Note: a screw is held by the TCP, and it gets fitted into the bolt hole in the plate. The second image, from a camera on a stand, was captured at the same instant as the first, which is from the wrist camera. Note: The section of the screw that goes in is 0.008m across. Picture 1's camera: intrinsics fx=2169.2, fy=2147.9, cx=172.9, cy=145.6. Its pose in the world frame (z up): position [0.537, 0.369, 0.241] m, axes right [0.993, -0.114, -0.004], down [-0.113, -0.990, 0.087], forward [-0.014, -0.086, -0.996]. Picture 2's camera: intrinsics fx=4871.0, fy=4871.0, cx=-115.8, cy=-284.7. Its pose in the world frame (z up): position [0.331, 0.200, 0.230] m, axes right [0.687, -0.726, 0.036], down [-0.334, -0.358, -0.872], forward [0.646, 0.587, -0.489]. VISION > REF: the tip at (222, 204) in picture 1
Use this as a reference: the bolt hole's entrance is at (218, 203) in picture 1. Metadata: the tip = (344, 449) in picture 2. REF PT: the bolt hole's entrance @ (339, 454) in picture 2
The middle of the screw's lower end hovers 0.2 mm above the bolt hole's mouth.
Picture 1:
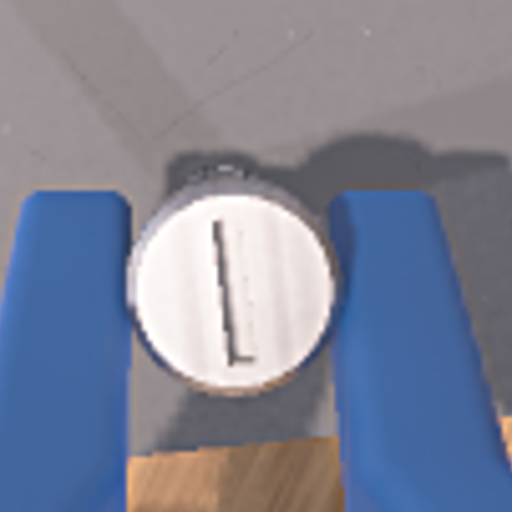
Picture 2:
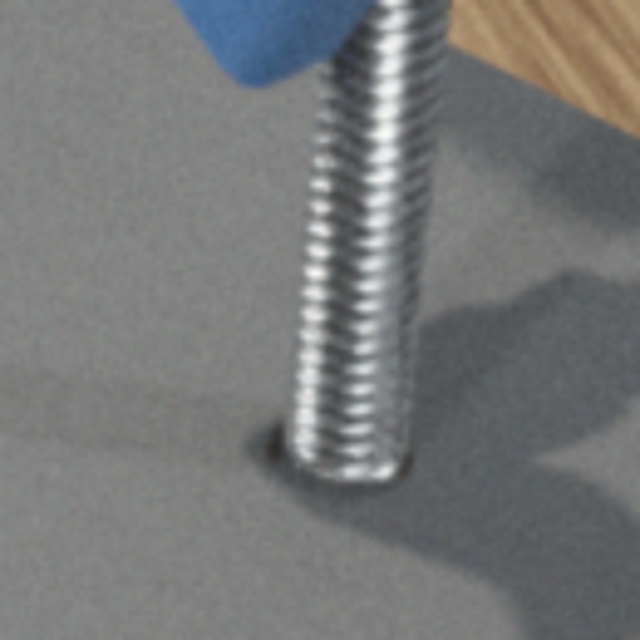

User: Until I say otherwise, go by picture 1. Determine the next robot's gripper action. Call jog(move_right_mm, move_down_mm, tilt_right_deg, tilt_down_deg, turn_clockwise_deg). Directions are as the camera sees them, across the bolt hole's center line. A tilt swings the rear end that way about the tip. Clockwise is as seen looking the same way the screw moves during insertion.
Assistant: jog(-0.4, 0.0, 0, 0, 0)
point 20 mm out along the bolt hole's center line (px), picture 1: (222, 230)
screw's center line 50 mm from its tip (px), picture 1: (233, 282)
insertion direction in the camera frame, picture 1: [0.00, -0.09, 1.00]
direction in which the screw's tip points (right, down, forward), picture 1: [0.01, -0.09, 1.00]
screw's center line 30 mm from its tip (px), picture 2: (382, 59)
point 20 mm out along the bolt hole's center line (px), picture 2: (365, 197)
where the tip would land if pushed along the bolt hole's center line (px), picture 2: (343, 451)
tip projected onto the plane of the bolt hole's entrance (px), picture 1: (222, 203)
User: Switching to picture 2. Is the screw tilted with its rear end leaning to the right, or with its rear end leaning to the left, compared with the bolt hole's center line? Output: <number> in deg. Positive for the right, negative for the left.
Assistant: -0.1
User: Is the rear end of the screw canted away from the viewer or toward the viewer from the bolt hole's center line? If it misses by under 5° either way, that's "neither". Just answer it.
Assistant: neither
